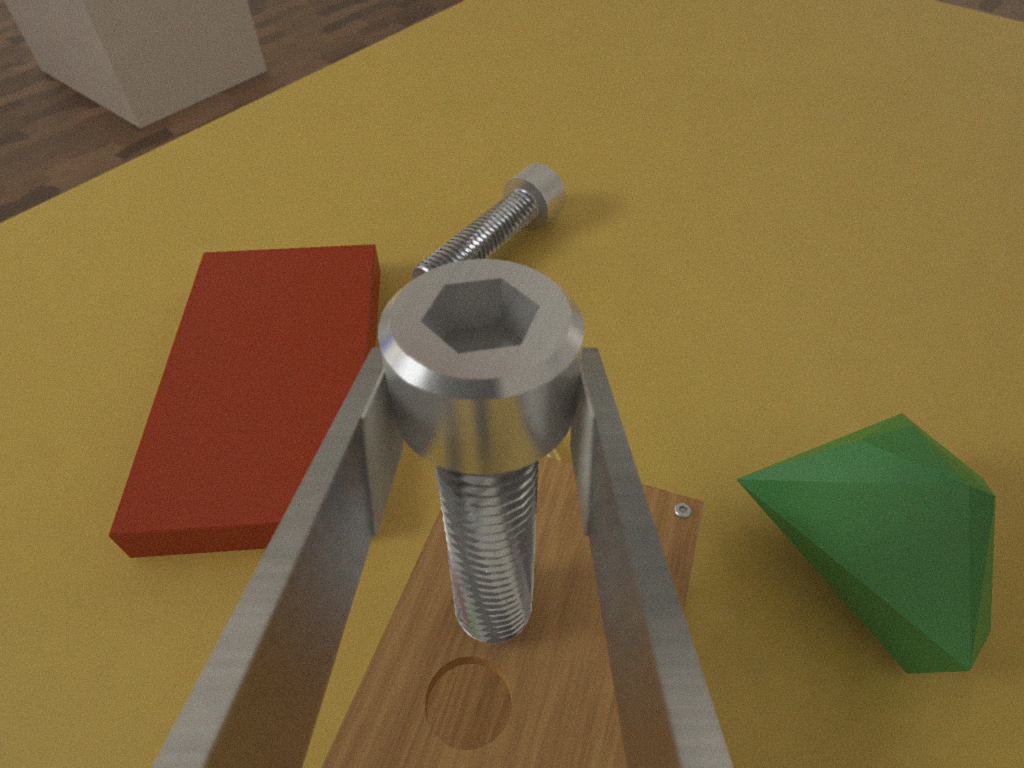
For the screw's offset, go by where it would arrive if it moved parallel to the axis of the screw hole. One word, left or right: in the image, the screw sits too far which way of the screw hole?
right

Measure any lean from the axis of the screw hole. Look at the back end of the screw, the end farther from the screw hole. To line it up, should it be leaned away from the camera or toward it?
Toward it

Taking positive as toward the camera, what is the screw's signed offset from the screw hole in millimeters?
-20.8 mm
